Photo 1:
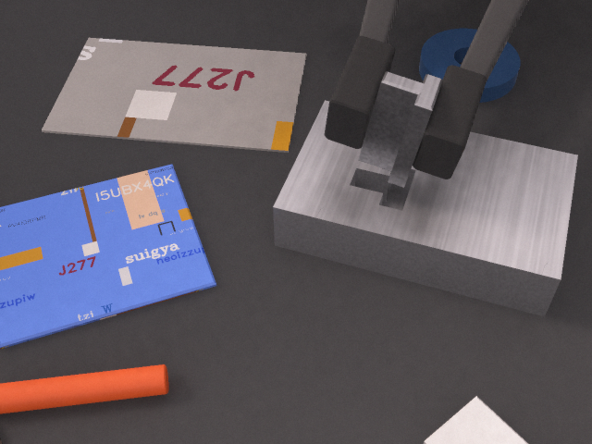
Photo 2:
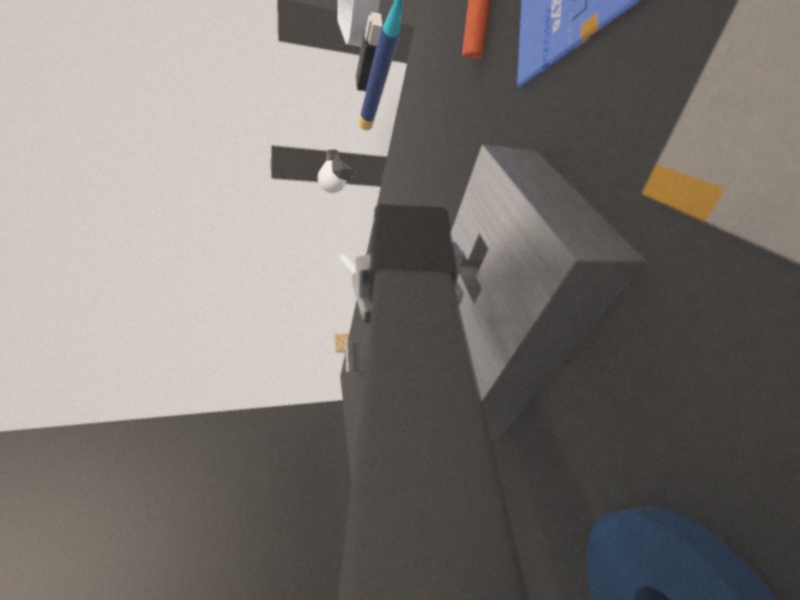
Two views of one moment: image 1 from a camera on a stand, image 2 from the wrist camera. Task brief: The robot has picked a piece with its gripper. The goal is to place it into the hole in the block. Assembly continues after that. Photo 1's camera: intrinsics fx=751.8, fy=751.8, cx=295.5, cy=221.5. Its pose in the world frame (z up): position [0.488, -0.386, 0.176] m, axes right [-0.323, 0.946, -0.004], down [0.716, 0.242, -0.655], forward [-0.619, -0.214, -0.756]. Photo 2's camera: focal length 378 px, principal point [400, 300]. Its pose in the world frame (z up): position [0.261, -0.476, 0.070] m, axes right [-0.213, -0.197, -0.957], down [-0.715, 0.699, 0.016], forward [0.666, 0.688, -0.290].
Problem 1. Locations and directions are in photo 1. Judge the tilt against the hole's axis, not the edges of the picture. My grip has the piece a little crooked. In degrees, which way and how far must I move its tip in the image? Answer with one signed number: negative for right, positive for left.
-9°

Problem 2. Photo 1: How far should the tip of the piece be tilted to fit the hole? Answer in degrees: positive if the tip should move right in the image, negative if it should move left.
+9°

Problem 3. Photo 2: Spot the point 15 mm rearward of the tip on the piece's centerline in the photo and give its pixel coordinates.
[405, 276]

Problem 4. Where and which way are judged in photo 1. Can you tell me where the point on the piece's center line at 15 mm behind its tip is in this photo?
[397, 124]

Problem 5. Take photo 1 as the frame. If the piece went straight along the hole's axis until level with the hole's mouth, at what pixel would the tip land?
[382, 179]

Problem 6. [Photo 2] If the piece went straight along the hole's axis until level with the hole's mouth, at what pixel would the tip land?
[475, 268]

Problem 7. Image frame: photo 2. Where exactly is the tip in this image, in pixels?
[456, 267]

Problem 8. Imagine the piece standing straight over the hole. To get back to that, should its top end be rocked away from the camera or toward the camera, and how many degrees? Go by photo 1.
Toward the camera, 4 degrees.

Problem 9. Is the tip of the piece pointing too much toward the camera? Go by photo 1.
Yes

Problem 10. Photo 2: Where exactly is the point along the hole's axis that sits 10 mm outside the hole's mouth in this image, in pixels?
[441, 263]

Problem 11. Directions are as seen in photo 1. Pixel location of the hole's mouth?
[381, 183]

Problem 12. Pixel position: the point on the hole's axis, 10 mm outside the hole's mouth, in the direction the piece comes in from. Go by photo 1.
[383, 158]

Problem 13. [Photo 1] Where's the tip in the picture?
[384, 164]

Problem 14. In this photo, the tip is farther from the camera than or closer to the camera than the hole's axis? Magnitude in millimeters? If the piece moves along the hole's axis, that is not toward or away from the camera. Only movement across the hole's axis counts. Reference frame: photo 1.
2 mm farther

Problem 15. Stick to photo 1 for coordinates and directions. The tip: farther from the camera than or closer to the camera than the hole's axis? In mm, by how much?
2 mm farther

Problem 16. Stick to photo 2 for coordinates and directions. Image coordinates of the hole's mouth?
[473, 263]

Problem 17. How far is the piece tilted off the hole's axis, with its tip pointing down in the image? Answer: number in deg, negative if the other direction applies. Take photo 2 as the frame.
-9

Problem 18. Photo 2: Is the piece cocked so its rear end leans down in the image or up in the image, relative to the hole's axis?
down
